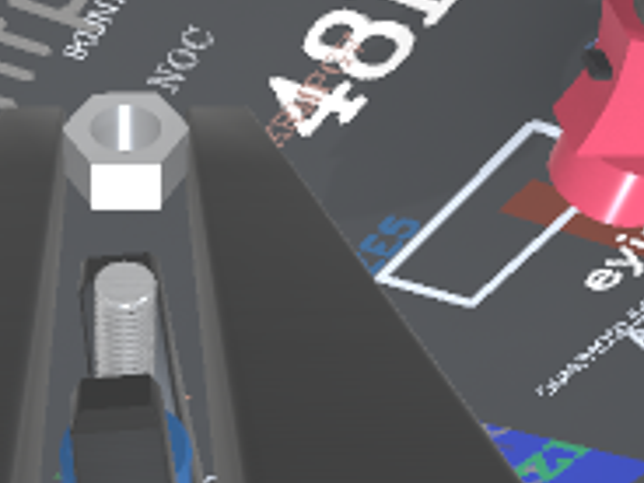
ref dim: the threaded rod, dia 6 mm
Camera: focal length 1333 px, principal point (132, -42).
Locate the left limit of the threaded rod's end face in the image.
(94, 282)
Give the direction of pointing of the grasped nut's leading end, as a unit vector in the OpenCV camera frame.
[0.00, 0.85, 0.53]
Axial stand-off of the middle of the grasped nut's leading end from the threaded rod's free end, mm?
15 mm
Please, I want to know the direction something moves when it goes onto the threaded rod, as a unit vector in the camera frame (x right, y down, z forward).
[0.00, 0.85, 0.53]
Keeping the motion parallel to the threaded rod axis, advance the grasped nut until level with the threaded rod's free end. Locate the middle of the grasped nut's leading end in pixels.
(126, 295)
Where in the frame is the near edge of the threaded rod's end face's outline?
(125, 305)
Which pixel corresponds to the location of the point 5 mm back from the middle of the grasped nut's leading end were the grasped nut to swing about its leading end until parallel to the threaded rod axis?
(125, 128)
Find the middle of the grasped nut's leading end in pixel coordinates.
(125, 173)
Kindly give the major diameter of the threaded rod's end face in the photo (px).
60 px
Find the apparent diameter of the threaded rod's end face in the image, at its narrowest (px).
45 px
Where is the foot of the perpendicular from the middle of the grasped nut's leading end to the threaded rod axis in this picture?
(124, 160)
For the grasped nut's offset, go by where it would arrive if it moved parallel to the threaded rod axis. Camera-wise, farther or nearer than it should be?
Nearer
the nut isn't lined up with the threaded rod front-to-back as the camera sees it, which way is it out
forward, toward the camera
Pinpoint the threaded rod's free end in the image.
(124, 282)
